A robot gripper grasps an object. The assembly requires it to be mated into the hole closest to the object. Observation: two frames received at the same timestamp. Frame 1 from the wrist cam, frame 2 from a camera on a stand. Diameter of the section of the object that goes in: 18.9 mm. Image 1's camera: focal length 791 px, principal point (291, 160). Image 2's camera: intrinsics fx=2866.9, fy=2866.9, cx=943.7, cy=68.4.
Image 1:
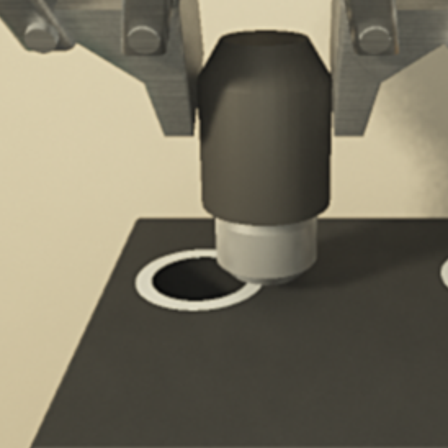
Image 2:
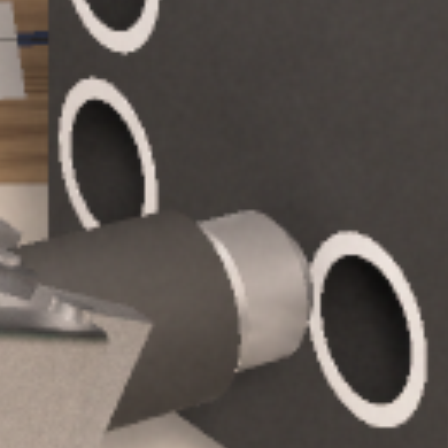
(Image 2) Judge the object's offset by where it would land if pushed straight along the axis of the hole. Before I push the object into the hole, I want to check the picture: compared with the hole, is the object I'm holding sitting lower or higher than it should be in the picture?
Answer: higher
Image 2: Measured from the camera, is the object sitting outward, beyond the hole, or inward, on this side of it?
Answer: Outward
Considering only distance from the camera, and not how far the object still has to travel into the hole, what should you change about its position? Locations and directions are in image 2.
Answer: Move it closer to the camera
